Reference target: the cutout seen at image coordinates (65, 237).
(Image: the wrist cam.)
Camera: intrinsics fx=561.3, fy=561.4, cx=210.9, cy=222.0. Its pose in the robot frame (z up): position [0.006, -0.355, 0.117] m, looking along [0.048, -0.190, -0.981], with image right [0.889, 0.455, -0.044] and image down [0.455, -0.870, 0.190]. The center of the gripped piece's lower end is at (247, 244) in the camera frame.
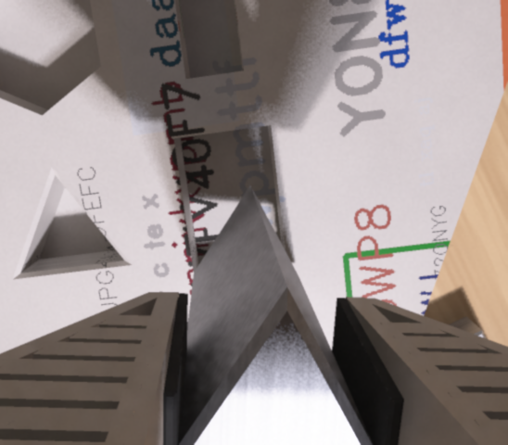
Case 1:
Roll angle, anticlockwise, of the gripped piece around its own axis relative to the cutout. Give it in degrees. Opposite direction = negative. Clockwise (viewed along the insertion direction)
-9
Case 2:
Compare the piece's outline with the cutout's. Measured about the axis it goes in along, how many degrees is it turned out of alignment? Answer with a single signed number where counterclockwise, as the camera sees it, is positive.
-9 degrees
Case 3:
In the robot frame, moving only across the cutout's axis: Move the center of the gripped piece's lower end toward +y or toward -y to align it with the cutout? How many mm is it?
18 mm -y
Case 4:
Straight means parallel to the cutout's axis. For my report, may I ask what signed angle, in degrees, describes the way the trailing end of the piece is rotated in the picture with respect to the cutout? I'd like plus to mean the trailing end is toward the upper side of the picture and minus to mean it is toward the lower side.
-2°
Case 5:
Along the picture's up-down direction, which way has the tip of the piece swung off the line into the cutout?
Upward
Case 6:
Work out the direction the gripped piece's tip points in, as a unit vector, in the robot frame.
[-0.05, 0.02, -1.00]
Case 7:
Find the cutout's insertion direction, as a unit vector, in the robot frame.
[0.00, 0.00, -1.00]
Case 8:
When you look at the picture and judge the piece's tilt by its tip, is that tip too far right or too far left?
The tip is too far left.
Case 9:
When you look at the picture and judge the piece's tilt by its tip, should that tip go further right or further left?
The tip should go further right.
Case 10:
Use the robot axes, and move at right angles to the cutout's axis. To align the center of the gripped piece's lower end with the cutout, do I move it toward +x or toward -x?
-x
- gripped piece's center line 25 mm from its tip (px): (255, 282)
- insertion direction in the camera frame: [0.04, -0.19, 0.98]
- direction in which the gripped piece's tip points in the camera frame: [0.01, -0.23, 0.97]
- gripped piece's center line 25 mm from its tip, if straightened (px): (249, 277)
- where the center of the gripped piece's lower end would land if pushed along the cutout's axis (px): (247, 241)
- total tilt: 3°
